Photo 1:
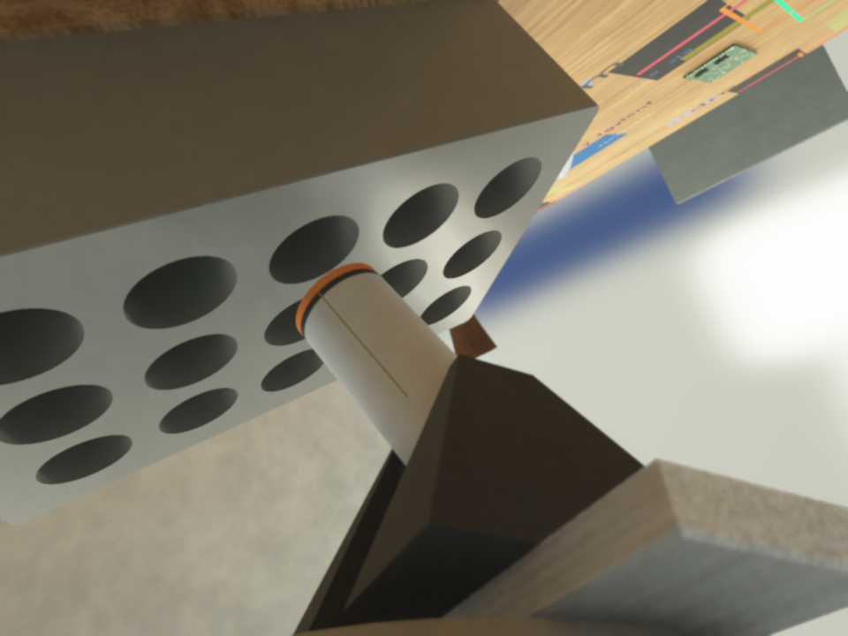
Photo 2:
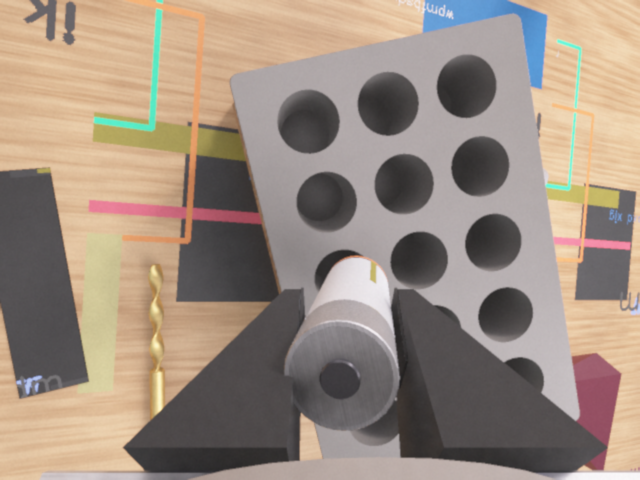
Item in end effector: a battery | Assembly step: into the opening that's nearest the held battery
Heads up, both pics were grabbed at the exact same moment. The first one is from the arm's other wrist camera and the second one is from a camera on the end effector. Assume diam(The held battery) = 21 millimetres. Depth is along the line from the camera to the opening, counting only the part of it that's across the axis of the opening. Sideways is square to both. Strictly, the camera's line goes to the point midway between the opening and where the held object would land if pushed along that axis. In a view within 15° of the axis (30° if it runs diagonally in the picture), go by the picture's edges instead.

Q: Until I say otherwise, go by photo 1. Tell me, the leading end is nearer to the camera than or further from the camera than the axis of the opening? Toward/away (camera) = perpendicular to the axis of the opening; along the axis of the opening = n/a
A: further

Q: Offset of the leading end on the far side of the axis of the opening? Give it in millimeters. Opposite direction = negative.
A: 2.5

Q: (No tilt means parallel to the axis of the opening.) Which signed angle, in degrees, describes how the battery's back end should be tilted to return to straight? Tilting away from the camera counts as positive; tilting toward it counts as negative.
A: +9°

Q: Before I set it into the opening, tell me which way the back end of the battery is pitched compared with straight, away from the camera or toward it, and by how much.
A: Toward the camera by 9°

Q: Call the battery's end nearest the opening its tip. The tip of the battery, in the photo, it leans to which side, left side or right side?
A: left

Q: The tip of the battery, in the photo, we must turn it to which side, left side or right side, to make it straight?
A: right

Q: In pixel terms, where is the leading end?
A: (337, 300)

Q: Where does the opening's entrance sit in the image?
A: (315, 251)

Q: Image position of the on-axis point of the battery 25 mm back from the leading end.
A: (407, 380)

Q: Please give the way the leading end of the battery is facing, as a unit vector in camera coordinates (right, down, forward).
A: [-0.62, -0.64, 0.45]

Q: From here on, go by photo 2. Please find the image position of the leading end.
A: (356, 286)

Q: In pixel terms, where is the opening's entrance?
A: (344, 278)

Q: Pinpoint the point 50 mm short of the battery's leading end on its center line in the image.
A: (347, 337)

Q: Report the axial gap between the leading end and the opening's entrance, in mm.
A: 11.8 mm

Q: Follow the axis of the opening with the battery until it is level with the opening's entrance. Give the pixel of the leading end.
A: (352, 278)

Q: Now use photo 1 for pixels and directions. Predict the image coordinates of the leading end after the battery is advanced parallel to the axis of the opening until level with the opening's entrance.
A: (312, 260)
